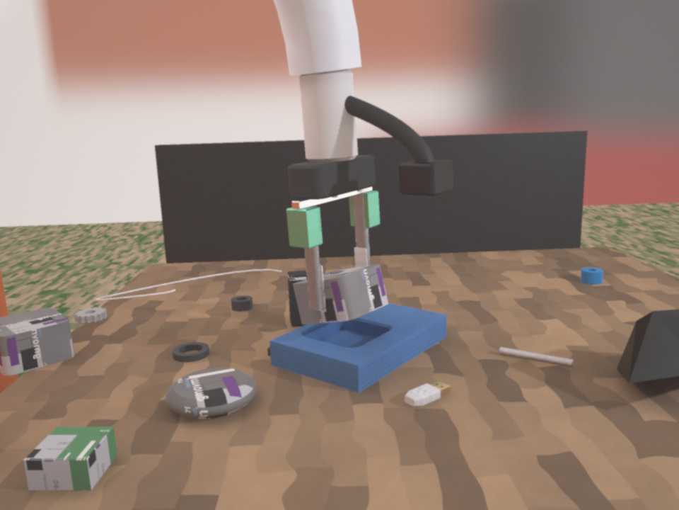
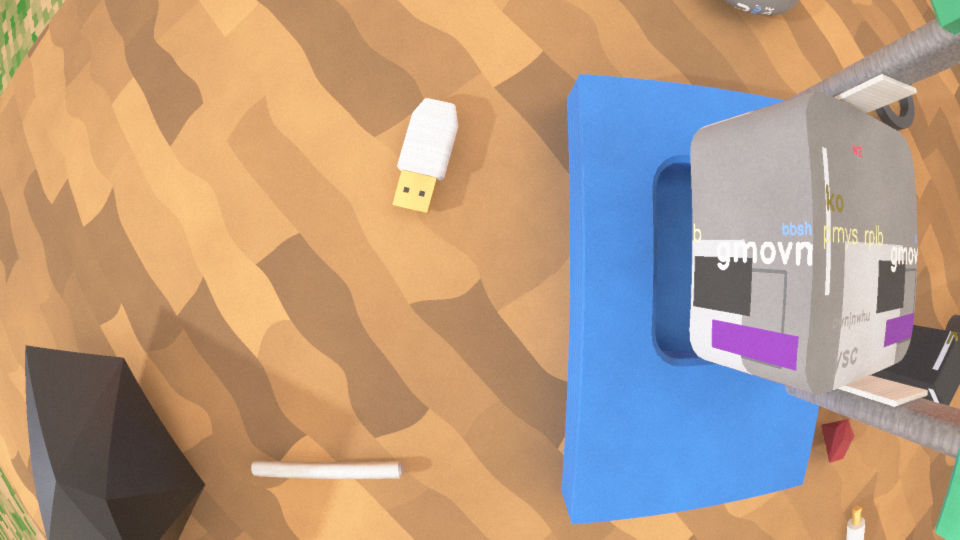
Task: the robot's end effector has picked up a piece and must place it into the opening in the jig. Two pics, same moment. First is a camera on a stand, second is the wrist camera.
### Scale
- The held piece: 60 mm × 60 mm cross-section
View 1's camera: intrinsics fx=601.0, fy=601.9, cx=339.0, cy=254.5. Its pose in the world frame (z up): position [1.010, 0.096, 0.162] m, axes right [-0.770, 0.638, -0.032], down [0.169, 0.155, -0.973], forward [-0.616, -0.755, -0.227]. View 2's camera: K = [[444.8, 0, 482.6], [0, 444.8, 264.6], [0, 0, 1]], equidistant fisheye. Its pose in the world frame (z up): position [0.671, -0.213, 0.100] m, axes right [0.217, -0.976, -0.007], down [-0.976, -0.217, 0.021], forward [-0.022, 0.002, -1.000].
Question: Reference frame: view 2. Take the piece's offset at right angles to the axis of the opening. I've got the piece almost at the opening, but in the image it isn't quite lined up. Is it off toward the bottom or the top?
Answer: top

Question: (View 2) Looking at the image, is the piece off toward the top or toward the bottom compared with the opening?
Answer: It's off toward the top of the image.

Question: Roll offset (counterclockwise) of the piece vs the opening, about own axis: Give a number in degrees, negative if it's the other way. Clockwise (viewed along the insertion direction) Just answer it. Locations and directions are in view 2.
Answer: 0

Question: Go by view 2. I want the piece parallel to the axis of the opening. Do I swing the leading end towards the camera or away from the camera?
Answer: away

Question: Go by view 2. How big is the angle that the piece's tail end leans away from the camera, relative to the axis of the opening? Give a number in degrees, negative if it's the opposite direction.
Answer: 15

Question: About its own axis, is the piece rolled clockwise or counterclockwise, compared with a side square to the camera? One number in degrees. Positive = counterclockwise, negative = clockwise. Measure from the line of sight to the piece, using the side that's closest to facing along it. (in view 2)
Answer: -1

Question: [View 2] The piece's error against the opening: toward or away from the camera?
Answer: Toward

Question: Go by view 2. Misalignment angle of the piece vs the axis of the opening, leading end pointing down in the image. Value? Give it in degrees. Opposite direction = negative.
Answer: -1
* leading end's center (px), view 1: [345, 313]
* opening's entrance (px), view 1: [346, 330]
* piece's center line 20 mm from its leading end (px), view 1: [340, 291]
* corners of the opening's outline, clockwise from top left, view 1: [298, 333], [340, 315], [394, 326], [353, 348]
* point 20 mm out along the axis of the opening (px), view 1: [346, 308]
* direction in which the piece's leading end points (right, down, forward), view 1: [0.22, 0.97, 0.05]
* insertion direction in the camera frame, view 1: [0.03, 0.97, 0.23]
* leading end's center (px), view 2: [768, 244]
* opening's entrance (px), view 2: [744, 261]
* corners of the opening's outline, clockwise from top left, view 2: [657, 159], [808, 173], [807, 349], [655, 362]
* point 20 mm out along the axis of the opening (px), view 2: [780, 262]
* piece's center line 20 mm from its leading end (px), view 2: [825, 244]
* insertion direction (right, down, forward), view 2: [0.01, -0.02, 1.00]
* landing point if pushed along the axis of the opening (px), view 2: [737, 245]
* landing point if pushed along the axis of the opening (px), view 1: [345, 332]
